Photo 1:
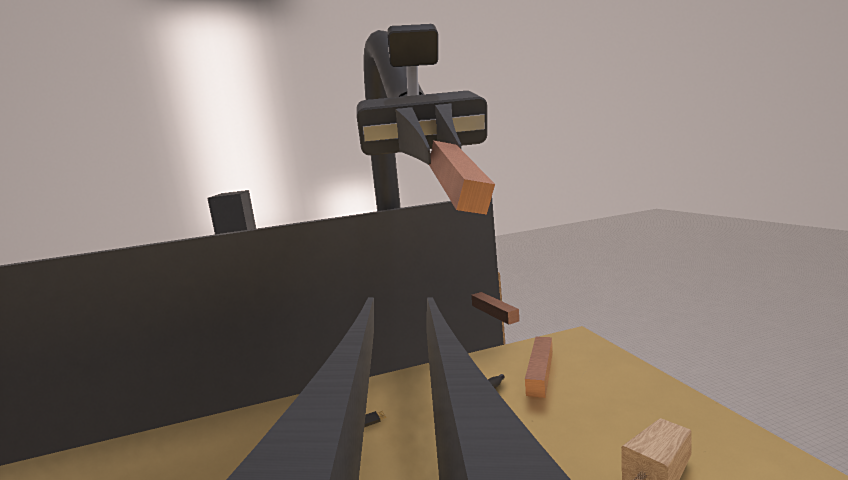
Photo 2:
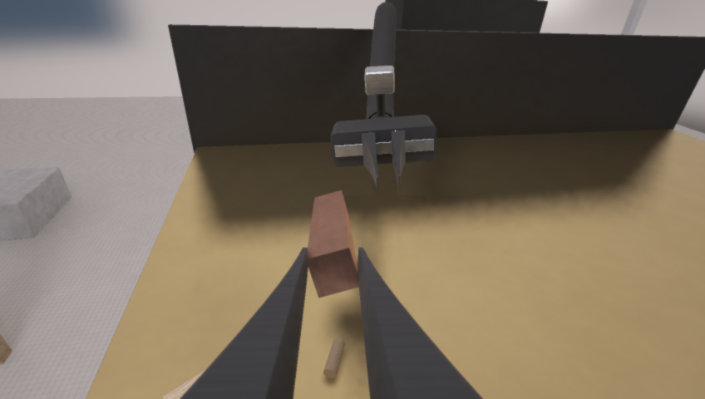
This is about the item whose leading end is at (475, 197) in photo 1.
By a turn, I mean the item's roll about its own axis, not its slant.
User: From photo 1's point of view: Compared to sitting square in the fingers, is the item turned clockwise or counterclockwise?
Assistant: clockwise

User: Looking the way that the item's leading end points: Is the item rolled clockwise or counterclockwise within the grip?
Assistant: counterclockwise

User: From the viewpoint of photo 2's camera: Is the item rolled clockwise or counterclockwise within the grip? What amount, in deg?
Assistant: counterclockwise, 16°

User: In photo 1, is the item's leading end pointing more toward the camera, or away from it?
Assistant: toward

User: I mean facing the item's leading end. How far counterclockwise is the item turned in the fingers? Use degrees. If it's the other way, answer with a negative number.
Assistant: -16
